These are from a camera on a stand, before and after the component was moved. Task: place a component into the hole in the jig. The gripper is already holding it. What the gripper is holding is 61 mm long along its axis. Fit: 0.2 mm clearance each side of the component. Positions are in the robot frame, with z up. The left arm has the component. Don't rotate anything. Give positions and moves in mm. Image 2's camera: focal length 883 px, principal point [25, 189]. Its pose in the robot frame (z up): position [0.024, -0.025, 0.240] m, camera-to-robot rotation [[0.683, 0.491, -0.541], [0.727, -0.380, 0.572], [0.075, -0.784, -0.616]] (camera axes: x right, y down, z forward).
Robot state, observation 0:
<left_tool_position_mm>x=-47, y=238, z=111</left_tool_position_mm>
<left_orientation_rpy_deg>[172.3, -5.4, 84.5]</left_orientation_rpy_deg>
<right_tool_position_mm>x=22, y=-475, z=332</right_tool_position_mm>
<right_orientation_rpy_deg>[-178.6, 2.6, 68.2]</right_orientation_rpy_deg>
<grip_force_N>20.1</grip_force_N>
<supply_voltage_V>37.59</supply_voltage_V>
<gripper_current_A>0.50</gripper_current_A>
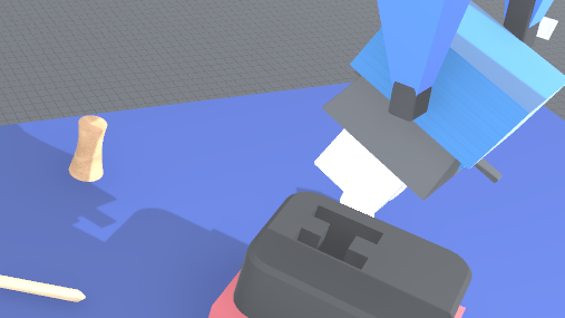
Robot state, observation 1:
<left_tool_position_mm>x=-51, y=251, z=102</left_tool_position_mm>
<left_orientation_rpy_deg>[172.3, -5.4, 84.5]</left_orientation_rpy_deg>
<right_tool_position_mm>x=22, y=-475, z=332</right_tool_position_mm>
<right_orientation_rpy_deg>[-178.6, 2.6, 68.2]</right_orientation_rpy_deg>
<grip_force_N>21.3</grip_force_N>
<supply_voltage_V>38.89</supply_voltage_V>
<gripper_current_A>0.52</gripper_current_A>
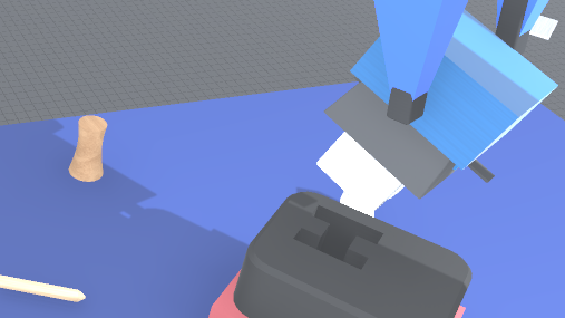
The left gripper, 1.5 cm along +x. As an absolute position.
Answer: x=-36, y=251, z=102

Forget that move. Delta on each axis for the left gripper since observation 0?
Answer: x=-4, y=13, z=-9
